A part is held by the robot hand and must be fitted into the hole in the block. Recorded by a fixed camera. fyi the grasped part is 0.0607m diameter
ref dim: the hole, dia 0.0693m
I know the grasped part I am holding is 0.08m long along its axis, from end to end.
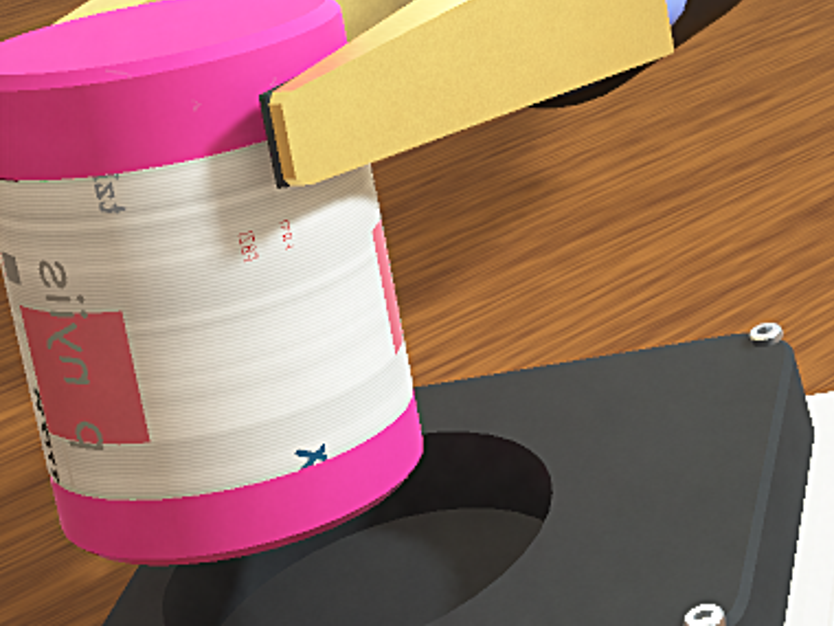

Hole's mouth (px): (358, 541)
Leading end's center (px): (246, 489)
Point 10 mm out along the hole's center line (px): (340, 492)
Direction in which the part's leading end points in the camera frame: [0.15, 0.96, 0.22]
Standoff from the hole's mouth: 1.58 cm
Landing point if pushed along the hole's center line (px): (276, 567)
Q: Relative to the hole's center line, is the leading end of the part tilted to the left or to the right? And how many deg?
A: Left, 8 degrees
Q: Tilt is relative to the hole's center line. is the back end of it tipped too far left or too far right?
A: right
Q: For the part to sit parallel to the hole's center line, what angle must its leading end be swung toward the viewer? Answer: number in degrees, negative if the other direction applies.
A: -6
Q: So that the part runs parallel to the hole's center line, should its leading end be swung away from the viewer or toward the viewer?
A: Away
